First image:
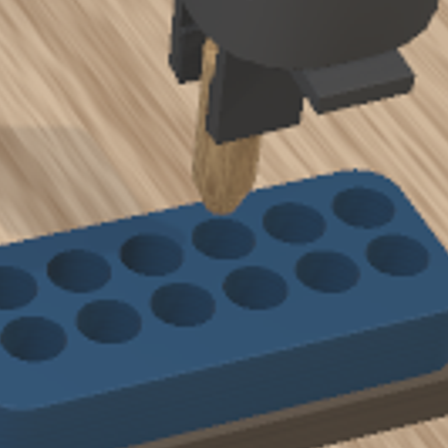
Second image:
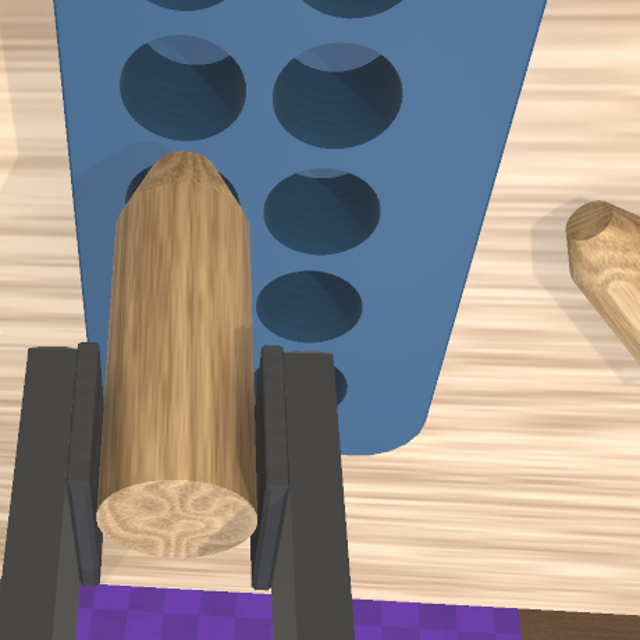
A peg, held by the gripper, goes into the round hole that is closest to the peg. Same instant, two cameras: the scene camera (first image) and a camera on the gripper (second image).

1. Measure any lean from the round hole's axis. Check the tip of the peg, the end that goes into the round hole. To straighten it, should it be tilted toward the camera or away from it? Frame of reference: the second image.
Away from it
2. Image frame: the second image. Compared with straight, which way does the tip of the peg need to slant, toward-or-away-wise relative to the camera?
Away from the camera
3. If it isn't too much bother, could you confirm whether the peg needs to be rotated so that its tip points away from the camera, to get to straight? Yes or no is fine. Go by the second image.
Yes
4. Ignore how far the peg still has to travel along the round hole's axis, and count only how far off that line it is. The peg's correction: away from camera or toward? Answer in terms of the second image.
Toward the camera.
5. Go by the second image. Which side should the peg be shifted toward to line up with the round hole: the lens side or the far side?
the lens side
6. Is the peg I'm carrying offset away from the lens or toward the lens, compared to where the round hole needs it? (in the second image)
It's offset away from the lens.
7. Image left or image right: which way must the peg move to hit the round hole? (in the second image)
Image left
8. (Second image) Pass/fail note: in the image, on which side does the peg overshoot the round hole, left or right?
Right
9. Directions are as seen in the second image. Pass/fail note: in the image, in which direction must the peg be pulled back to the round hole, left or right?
Left
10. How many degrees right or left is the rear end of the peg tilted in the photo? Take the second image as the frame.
5° right.
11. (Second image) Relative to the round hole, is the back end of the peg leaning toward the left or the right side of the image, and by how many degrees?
Toward the right side, 5 degrees
